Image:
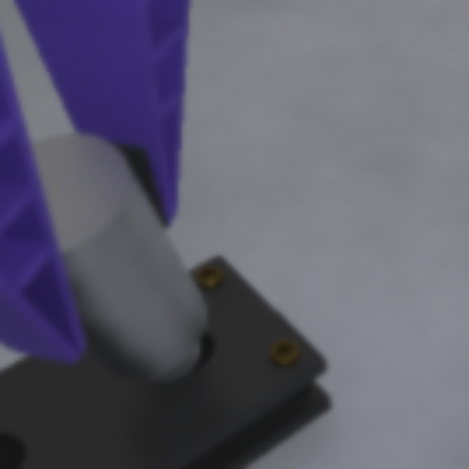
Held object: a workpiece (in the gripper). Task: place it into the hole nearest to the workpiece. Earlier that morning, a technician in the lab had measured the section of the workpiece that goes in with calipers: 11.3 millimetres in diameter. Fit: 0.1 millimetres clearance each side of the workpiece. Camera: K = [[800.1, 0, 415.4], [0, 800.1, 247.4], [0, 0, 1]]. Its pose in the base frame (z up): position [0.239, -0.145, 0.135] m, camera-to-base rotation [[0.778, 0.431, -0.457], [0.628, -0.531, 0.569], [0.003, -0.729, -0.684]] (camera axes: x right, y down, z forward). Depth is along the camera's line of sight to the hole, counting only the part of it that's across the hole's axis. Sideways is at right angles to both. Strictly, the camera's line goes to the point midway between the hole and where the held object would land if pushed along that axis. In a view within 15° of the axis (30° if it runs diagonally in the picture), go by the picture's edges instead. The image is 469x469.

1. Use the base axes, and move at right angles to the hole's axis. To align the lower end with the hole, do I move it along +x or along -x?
-x
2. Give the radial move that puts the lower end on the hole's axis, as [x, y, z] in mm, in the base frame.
[-1.8, 3.7, 0.0]
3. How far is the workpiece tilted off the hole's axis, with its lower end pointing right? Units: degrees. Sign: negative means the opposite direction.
9
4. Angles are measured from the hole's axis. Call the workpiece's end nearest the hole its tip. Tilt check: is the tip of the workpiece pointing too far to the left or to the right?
right
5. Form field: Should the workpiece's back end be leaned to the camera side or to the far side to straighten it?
The back end should be leaned 12° to the far side.
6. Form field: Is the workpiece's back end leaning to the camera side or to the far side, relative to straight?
The back end leans 12° to the camera side.
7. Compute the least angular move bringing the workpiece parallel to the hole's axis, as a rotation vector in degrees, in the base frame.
[-13, -6, 0]
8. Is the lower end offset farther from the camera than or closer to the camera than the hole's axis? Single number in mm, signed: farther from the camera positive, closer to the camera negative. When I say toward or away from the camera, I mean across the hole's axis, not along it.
-3.2
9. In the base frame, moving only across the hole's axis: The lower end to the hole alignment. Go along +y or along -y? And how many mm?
+y, 3.7 mm
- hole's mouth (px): (183, 349)
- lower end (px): (169, 354)
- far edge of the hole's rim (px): (176, 328)
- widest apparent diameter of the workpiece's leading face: 61 px
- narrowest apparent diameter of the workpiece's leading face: 49 px
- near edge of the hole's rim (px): (190, 371)
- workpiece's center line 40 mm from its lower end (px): (83, 233)
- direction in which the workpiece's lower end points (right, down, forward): [0.05, 0.54, 0.84]
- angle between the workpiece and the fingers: 14°
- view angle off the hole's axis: 42°
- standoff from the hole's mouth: 3.5 mm
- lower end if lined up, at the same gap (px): (179, 337)
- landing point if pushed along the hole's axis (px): (173, 366)
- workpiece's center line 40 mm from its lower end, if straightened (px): (114, 184)
